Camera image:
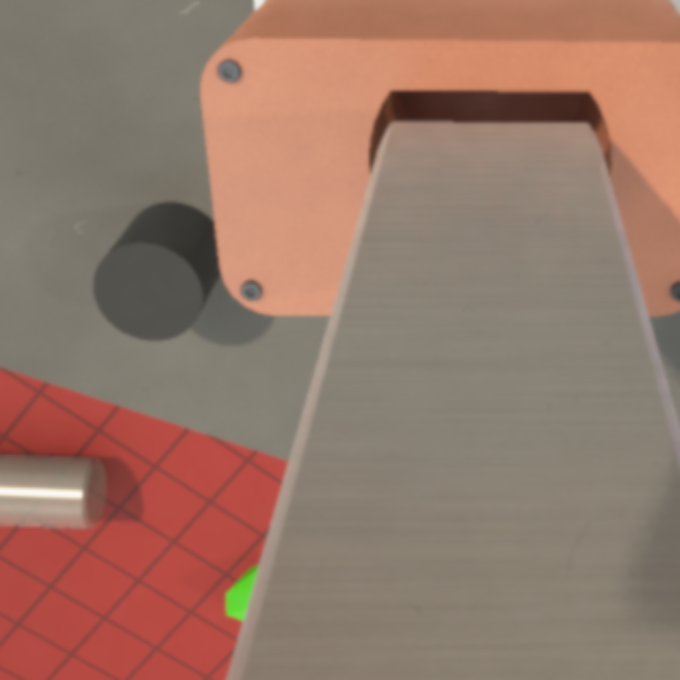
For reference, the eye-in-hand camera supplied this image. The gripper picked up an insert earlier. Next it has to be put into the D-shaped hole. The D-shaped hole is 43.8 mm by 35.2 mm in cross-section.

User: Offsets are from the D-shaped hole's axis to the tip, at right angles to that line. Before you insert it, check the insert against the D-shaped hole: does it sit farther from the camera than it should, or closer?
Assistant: Farther
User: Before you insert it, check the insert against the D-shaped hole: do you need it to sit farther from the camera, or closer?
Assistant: Closer
